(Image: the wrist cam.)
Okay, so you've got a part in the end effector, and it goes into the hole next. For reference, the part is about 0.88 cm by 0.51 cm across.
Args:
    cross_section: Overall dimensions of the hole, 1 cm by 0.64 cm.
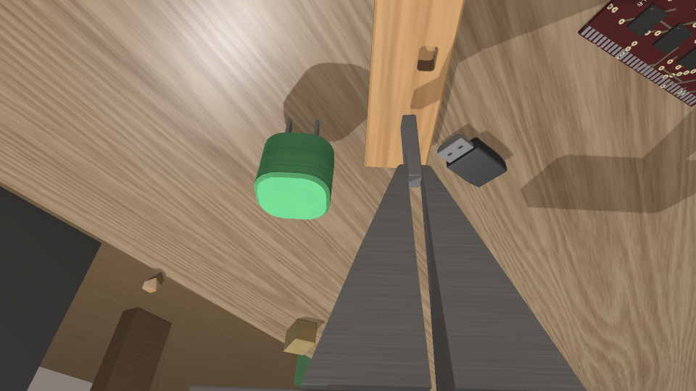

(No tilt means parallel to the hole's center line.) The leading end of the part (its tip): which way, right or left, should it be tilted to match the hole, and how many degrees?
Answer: Right, 2°
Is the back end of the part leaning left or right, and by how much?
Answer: Right, 2°
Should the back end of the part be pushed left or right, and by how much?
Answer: Left, 2°
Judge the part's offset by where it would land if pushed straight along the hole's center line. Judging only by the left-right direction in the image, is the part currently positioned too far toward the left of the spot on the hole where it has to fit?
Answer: Yes
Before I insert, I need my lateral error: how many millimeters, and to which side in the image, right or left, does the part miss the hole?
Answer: 9 mm, left
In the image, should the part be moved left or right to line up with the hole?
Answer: Right
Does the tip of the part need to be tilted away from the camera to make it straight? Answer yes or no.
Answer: yes
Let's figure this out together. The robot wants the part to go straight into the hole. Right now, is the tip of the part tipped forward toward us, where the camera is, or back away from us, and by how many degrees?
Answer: Forward toward us, 11 degrees.
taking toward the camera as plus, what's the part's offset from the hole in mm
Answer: -21 mm
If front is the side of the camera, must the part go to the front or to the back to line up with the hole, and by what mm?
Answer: To the front, 21 mm.
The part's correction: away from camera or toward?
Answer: Toward the camera.
